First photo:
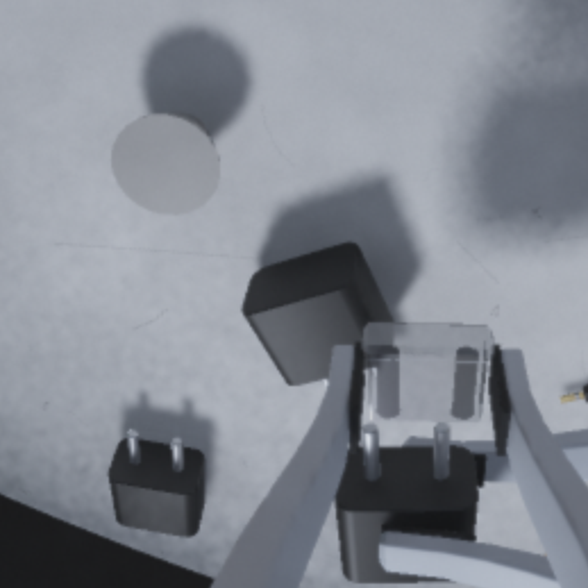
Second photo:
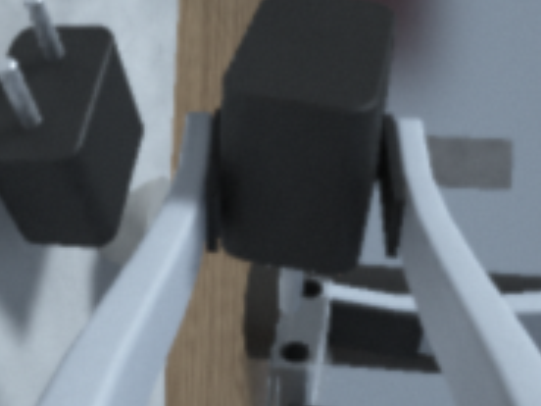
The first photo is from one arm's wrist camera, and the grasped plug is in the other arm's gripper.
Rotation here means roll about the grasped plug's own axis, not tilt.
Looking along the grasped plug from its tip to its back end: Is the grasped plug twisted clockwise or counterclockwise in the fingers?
counterclockwise
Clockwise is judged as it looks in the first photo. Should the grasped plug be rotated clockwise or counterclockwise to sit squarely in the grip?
clockwise
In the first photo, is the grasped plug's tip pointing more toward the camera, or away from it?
toward
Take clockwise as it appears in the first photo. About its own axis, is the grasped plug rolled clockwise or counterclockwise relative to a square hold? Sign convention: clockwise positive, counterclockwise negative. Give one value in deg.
-10.6
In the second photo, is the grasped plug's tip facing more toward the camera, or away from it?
away
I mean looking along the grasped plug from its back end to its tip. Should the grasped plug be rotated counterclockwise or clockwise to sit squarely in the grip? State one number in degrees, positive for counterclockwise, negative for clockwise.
10.6
